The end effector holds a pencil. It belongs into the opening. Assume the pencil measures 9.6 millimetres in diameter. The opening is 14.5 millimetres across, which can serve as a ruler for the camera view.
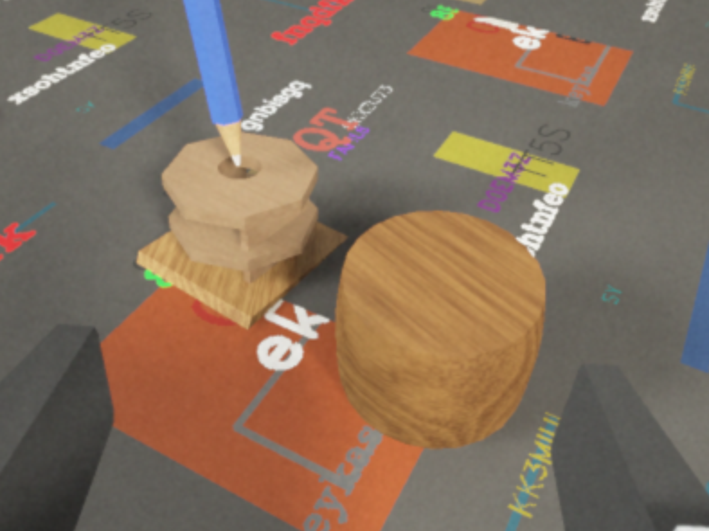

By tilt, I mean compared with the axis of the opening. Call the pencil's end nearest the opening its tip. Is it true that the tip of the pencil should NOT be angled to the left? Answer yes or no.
no

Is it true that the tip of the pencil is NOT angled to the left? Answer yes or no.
yes

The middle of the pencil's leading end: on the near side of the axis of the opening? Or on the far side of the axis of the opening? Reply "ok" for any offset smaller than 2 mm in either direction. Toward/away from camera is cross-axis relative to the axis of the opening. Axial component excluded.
near side

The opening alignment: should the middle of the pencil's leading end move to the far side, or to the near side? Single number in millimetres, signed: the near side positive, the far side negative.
-3.5

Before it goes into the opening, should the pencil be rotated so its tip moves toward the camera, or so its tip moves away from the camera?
It should be rotated so its tip moves away from the camera.

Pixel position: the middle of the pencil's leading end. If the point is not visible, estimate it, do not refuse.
x=238, y=165

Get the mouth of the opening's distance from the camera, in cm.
22.9 cm

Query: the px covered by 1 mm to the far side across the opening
1.7

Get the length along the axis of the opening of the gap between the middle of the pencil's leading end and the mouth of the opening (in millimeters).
3.0 mm

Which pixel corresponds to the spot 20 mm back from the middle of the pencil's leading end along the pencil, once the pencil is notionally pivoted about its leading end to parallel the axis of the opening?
x=233, y=109

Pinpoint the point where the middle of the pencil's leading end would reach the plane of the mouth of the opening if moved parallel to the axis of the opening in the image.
x=238, y=173

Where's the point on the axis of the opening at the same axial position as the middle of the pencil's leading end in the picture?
x=239, y=159
